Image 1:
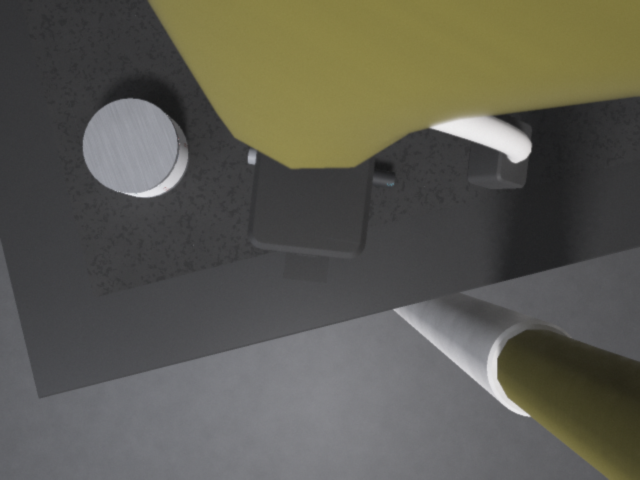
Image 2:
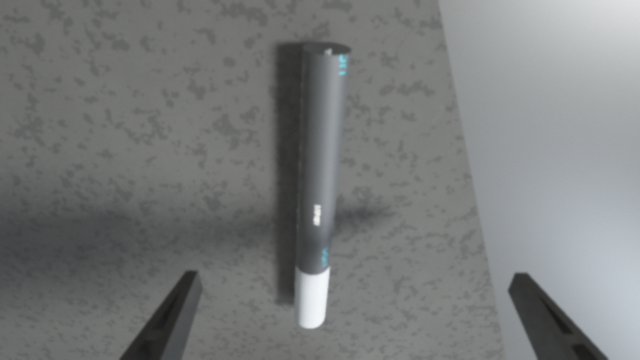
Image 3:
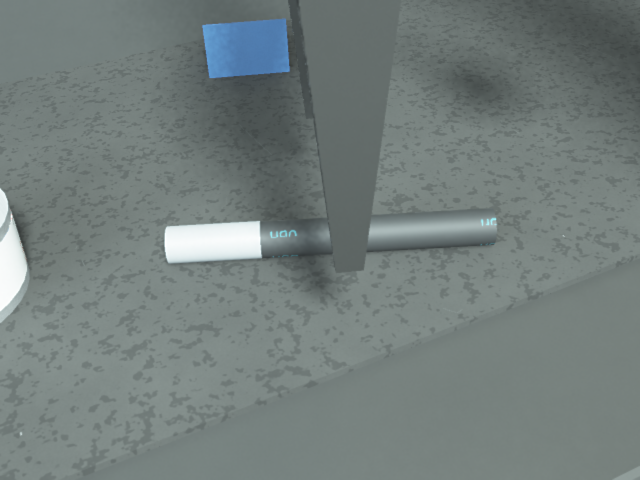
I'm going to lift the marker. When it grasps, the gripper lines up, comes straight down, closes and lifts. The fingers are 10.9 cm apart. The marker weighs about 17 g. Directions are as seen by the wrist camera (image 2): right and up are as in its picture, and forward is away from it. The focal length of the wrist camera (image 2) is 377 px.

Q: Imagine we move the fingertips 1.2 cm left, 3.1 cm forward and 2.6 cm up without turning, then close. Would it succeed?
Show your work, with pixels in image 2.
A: Open fingertips: (195, 200) and (447, 201)
Their height above the table: 0.4 cm
Way in: clear.
The fingers overlap it by 1.2 cm from their tips.
Width at the pads: 1.6 cm
Once gripped, the pads press on it head-on.
Weight: about 17 g
Center of mass: (316, 214), 0.5 cm horizontally from the middle of where it's gripped
The pads can hold that.
Answer: Yes.

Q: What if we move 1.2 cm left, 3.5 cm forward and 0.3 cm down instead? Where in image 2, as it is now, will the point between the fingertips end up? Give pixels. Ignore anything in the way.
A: (320, 265)

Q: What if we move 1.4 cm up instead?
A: (354, 240)
